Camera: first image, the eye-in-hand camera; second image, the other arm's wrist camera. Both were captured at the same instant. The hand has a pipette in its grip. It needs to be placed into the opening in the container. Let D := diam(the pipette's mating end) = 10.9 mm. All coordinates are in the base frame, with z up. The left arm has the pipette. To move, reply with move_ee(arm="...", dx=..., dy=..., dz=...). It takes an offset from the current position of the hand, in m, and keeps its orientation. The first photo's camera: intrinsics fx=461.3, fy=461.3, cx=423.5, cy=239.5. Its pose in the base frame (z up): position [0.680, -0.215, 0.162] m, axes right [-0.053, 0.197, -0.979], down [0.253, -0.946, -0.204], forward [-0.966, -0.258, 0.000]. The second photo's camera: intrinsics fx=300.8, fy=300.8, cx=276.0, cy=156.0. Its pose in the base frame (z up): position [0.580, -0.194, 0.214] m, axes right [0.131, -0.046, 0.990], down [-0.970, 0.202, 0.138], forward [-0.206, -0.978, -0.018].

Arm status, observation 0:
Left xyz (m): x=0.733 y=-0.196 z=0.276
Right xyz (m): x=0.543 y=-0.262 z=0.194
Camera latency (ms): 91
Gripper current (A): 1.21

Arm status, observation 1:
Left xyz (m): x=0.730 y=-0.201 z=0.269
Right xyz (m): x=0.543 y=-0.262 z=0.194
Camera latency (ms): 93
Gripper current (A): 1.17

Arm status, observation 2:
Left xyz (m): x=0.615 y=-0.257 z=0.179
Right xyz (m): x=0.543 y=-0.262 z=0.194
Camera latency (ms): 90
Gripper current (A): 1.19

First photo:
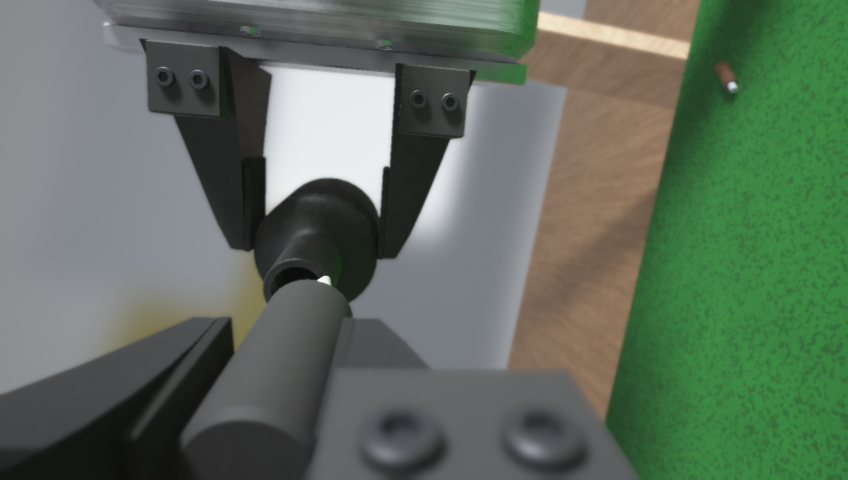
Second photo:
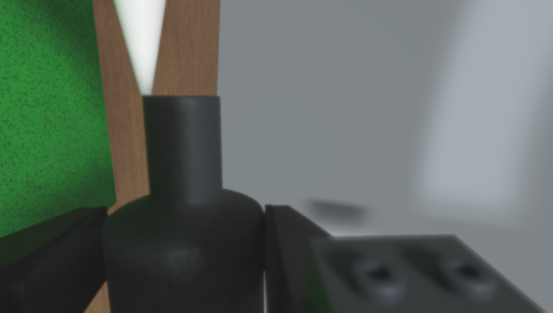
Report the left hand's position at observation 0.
x=0.733 y=-0.196 z=0.276

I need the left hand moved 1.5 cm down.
move_ee(arm="left", dx=0.000, dy=0.000, dz=-0.015)
